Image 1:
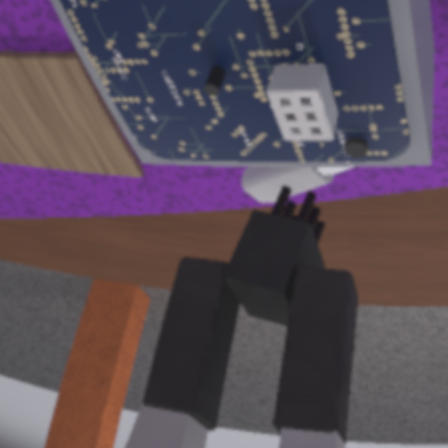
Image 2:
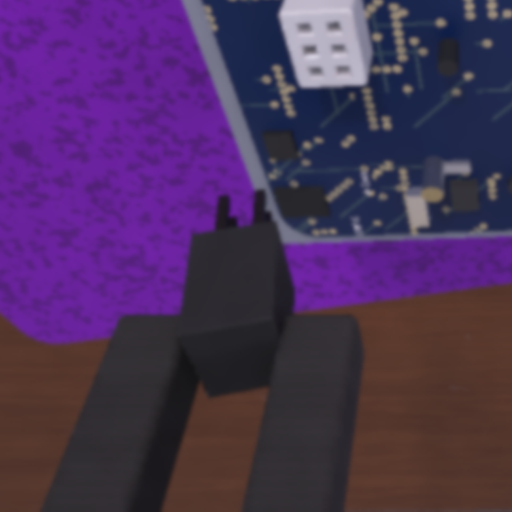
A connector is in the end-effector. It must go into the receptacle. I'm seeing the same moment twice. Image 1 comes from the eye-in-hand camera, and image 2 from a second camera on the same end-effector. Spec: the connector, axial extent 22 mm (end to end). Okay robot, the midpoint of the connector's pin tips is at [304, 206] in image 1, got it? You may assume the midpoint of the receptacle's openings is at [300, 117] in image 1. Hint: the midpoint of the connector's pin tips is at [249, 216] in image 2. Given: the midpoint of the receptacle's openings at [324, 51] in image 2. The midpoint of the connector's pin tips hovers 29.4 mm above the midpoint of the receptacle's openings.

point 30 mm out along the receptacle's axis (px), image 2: [287, 188]
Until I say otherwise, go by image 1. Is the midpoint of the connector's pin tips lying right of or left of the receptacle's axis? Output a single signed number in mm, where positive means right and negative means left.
4.5
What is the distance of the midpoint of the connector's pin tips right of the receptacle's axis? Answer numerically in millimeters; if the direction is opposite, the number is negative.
4.5
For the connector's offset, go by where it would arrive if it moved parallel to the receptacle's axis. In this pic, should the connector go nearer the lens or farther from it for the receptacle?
Farther
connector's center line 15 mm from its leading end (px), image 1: [277, 271]
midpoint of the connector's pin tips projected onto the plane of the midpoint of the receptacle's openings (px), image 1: [325, 95]
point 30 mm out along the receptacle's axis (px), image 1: [277, 226]
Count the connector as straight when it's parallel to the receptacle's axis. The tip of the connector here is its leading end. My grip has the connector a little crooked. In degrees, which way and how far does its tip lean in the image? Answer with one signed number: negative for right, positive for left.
-10.7°
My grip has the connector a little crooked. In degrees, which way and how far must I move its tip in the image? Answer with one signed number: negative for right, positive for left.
10.7°
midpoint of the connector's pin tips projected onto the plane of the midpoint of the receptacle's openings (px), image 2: [290, 81]
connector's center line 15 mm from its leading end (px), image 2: [242, 308]
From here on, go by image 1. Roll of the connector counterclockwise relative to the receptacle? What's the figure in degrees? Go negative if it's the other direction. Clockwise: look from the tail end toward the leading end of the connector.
-3.4
